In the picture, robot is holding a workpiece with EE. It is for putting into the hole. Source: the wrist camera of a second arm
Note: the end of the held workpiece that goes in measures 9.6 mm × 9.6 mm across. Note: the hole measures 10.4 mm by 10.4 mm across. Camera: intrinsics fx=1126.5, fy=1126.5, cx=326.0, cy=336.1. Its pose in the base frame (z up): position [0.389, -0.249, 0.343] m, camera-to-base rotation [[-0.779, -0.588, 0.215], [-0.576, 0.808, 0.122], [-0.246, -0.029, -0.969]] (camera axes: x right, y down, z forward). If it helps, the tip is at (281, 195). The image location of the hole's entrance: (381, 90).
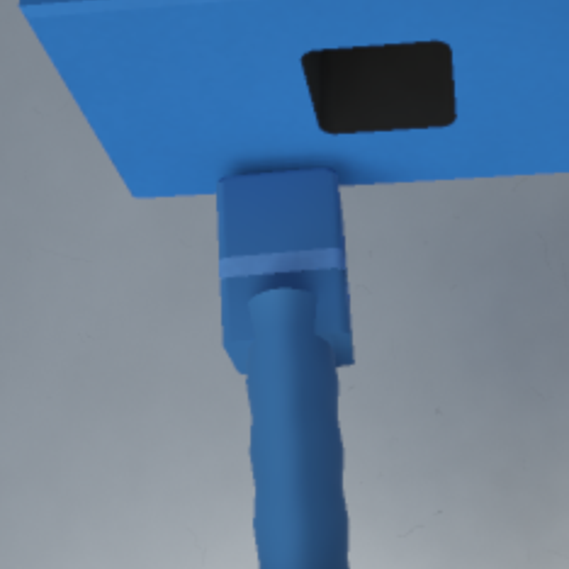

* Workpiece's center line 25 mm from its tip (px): (300, 499)
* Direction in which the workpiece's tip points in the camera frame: [-0.07, -0.95, 0.29]
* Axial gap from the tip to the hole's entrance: 1.0 mm
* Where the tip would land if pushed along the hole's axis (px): (281, 185)
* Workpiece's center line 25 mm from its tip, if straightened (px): (270, 492)
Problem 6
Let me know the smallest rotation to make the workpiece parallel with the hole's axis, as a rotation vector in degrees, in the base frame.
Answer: [5, 6, -3]
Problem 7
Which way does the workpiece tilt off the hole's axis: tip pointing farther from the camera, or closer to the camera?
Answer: Closer
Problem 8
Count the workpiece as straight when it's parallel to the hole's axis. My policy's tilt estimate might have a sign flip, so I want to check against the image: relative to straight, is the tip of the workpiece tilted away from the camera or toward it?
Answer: The tip is tilted toward the camera.
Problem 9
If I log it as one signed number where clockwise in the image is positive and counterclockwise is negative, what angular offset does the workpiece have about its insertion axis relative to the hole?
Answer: 4°
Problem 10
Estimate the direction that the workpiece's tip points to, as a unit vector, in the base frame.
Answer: [0.68, -0.70, -0.24]
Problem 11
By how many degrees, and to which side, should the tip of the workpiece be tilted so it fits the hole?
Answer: 5° to the right
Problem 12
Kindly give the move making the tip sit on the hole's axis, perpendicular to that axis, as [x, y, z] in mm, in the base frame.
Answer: [-5.6, -10.0, 10.2]
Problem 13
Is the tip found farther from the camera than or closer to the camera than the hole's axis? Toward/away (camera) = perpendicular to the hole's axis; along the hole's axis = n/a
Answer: Farther
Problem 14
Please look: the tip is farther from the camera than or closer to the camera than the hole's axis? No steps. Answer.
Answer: Farther
